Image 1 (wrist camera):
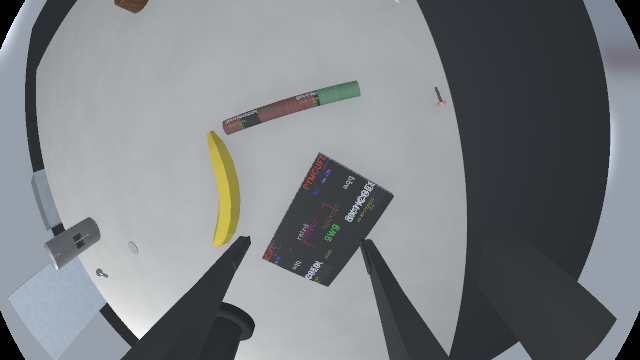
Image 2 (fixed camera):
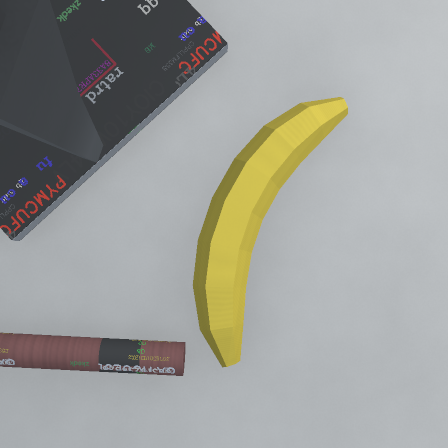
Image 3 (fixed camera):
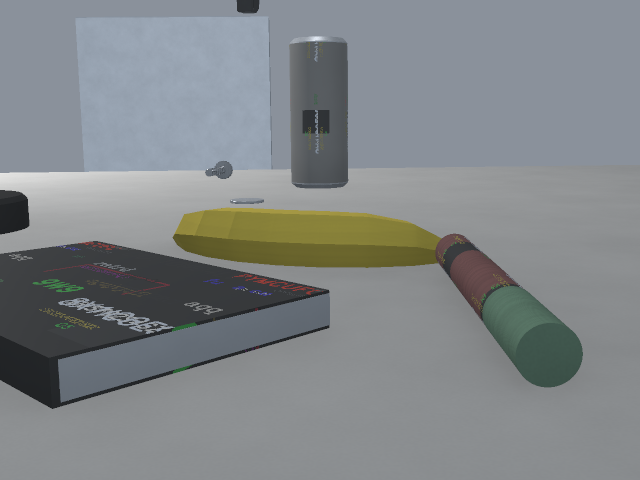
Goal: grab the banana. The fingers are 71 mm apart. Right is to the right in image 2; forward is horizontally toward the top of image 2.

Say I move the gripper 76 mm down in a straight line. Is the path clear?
Yes
